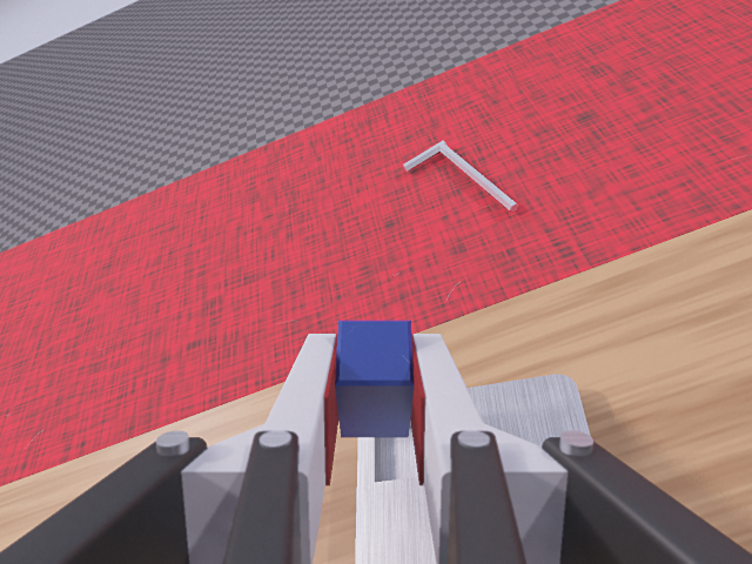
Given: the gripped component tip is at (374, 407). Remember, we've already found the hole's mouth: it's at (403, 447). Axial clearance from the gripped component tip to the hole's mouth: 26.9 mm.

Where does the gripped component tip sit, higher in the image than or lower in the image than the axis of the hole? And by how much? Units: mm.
higher, 0.3 mm
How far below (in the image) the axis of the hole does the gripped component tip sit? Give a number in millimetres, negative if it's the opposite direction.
-0.3
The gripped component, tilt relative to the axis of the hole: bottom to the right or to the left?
left
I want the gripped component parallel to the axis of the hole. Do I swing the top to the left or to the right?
left
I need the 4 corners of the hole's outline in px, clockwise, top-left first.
(374, 423), (431, 414), (435, 475), (374, 482)
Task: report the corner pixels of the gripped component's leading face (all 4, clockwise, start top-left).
(346, 381), (402, 381), (404, 435), (344, 435)
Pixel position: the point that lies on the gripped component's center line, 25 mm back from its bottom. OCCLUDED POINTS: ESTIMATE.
(374, 358)
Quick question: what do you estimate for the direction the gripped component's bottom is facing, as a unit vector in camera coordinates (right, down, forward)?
[0.00, 0.64, 0.77]
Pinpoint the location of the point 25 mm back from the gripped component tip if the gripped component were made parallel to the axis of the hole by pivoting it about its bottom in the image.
(340, 360)
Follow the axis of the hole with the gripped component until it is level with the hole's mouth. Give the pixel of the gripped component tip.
(403, 446)
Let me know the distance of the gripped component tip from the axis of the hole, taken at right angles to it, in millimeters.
0.3 mm
